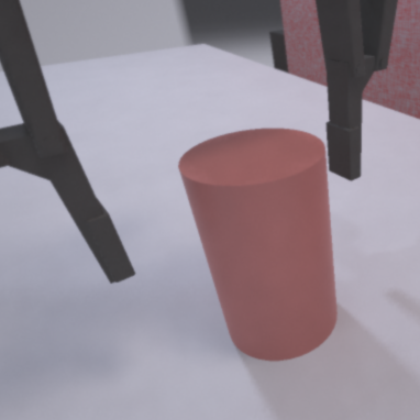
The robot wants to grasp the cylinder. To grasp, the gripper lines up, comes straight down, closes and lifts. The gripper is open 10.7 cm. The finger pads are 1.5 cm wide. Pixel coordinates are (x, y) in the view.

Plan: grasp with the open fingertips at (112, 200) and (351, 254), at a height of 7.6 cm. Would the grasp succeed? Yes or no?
No
